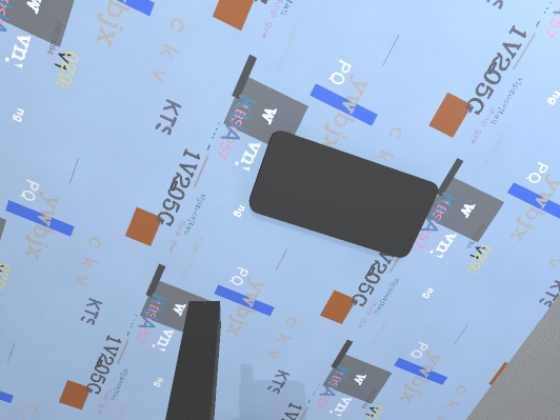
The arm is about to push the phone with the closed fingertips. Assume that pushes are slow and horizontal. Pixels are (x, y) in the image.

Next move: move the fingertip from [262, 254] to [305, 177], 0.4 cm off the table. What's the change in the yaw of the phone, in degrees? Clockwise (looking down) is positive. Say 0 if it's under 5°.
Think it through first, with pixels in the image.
In the image, it goes mostly up.
The center of mass is at [342, 196].
The push's line passes left of the center of mass.
Pushing up, left of the center of mass, turns it clockwise.
Answer: 26
